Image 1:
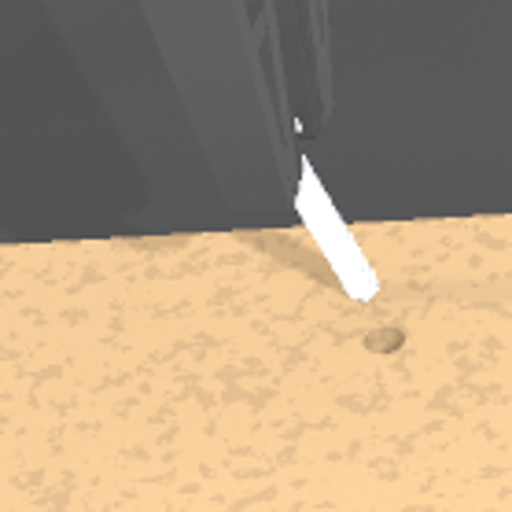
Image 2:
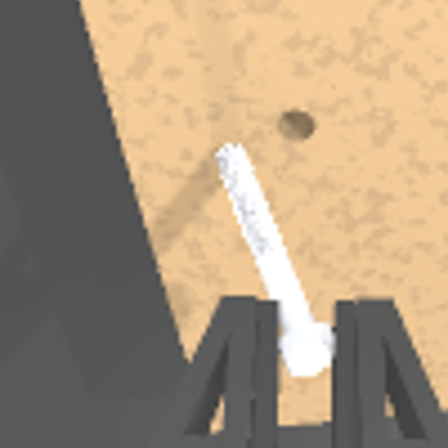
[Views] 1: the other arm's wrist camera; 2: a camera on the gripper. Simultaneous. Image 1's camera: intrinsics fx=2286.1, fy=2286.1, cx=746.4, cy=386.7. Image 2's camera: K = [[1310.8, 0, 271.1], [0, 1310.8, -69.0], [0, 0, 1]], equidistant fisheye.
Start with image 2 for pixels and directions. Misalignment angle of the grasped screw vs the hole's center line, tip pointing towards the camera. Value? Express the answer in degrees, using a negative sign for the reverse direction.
7

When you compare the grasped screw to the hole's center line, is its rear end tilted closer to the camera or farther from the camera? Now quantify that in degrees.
7° farther

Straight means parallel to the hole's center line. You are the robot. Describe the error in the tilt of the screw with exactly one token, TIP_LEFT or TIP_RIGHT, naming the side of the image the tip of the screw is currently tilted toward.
TIP_LEFT

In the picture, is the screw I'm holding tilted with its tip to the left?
Yes

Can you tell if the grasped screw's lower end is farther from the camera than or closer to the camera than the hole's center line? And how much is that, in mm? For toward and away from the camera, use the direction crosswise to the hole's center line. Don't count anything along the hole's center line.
3.6 mm farther

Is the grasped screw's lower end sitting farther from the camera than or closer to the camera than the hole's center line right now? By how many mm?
3.6 mm farther

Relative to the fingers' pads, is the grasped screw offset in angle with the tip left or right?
Left
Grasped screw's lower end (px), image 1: [364, 287]
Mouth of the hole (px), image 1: [384, 340]
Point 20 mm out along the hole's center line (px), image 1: [353, 159]
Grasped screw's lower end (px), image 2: [230, 154]
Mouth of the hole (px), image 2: [296, 126]
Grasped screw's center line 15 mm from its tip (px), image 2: [274, 265]
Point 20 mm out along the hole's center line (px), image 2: [292, 263]
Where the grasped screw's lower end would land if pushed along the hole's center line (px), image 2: [230, 150]
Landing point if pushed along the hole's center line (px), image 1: [364, 293]

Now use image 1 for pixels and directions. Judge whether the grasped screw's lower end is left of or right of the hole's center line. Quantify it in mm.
1.0 mm left

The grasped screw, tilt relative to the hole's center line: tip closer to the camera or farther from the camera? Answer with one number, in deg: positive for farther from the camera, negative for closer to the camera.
16
